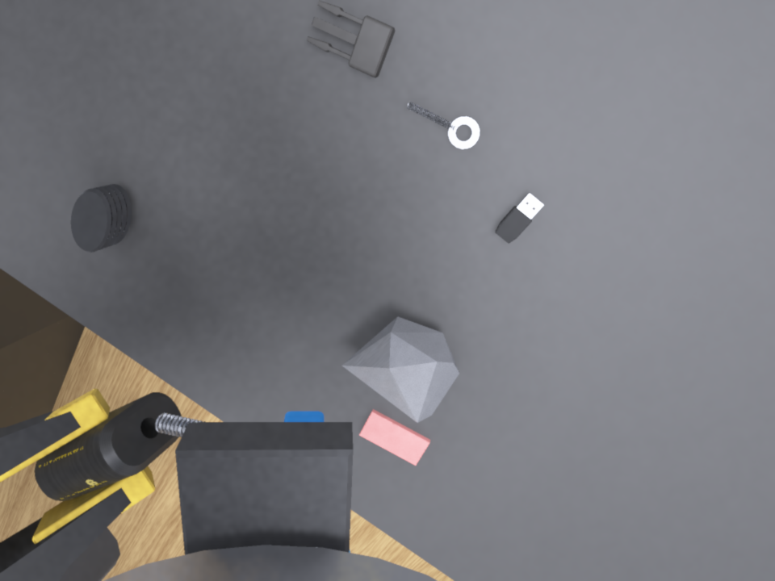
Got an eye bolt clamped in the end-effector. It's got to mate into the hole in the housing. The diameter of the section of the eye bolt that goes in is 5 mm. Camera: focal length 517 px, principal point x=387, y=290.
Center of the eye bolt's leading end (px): x=161, y=422
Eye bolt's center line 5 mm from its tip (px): x=178, y=426
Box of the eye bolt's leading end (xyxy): [154, 412, 167, 432]
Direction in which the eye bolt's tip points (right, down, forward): [-0.97, -0.13, 0.23]
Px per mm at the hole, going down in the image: 4.0
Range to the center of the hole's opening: 14.8 cm
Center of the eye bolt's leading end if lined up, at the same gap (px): x=158, y=424
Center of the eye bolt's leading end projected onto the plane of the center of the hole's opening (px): x=153, y=425

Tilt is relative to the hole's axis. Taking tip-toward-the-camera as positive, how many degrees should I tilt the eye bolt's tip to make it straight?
-9 degrees

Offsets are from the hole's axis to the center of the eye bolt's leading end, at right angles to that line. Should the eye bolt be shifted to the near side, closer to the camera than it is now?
Yes

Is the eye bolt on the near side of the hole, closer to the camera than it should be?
No

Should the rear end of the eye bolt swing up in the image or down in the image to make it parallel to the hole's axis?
Up

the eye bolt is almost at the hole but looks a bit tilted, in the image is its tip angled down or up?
its tip is angled up.
